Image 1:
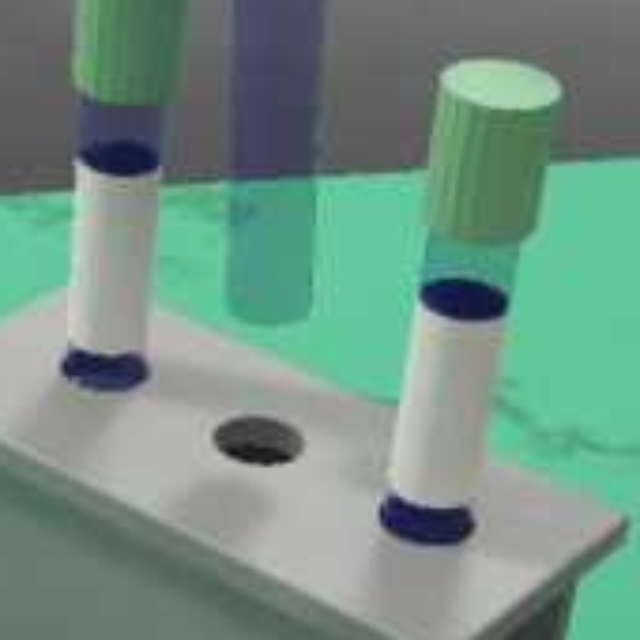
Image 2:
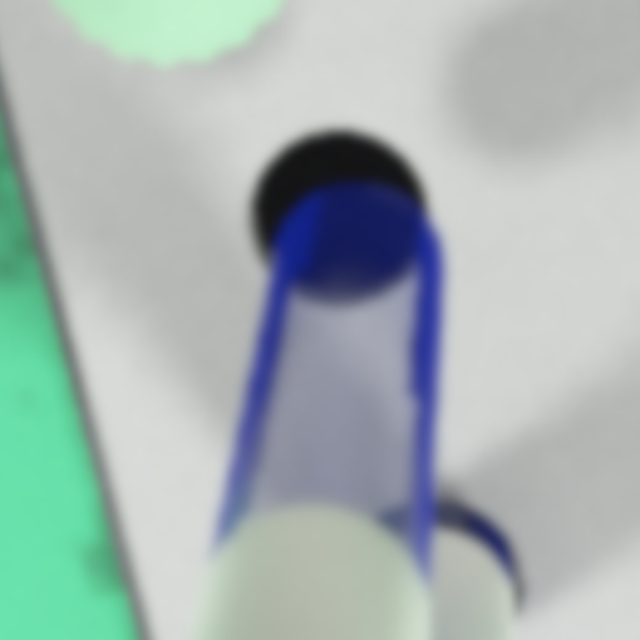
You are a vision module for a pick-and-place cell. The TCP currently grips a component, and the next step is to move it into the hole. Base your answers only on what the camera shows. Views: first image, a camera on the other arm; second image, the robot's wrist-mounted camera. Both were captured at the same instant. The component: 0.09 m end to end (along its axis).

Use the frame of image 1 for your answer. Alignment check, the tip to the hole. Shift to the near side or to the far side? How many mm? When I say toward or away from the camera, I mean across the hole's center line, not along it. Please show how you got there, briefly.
Tip at (268, 311), hole at (258, 440)
Gap along the axis ≈ 17.3 mm
Pushed straight in, it lands at (252, 449)
Its miss has a component of 8.9 px to the near side
Scale that way ≈ 4.63 px/mm
Offset = 8.9 / 4.63 = 1.9 mm
So: Far side, 1.9 mm
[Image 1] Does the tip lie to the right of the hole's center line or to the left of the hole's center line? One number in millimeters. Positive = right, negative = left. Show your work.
Tip at (268, 311), hole at (258, 440)
Gap along the axis ≈ 17.3 mm
Pushed straight in, it lands at (252, 449)
Its miss has a component of 5.9 px left
Scale that way ≈ 8.93 px/mm
Offset = 5.9 / 8.93 = 0.7 mm
So: -0.7
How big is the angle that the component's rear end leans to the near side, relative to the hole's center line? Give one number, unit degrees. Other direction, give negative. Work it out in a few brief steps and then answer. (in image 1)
Tip at (268, 311)
20 mm back along its center line: (274, 130)
If it were straight, that would be at (288, 139)
The difference has a component of 8.2 px to the far side
At about 4.06 px/mm, that's 8.2 / 4.06 = 2.0 mm
Its rear end leans asin(2.0 / 20) = 6° that way, so its tip points to the near side
So: -6
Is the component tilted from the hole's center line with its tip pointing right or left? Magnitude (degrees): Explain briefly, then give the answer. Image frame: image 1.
Tip at (268, 311)
20 mm back along its center line: (274, 130)
If it were straight, that would be at (288, 139)
The difference has a component of 15.0 px left
At about 9.72 px/mm, that's 15.0 / 9.72 = 1.5 mm
Its rear end leans asin(1.5 / 20) = 4° that way, so its tip points right
So: Right, 4 degrees
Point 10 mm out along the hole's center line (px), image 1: (268, 363)
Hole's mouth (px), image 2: (339, 218)
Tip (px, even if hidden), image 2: (360, 261)
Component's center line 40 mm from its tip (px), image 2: (319, 569)
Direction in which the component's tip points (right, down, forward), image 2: [0.06, -0.25, 0.97]
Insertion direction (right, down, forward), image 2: [0.05, -0.13, 0.99]
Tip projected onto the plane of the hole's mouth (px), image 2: (370, 201)
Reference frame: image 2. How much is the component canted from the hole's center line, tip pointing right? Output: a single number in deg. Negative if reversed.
1
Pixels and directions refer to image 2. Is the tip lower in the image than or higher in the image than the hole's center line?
Higher
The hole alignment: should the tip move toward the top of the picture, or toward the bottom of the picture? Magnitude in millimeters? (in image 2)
Down, 1.0 mm
